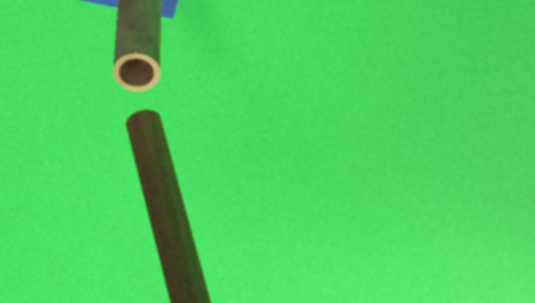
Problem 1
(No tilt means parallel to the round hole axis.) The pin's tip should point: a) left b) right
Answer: b
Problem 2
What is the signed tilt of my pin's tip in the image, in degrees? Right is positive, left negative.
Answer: -14°
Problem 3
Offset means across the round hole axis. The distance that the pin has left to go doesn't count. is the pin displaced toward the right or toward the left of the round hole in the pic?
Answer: toward the right
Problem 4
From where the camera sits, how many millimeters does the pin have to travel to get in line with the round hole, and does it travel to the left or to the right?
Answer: 1.7 mm, to the left
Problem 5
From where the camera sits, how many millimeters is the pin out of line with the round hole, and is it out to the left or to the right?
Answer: 1.7 mm, to the right
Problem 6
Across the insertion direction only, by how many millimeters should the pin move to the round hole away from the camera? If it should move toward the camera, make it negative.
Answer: +2.6 mm
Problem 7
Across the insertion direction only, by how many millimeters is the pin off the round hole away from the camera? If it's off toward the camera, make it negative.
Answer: -2.6 mm
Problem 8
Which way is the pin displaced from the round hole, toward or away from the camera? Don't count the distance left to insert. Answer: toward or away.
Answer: toward
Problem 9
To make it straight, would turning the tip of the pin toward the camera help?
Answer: No
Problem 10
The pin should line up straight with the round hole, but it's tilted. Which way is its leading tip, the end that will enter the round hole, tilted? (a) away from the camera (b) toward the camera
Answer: b
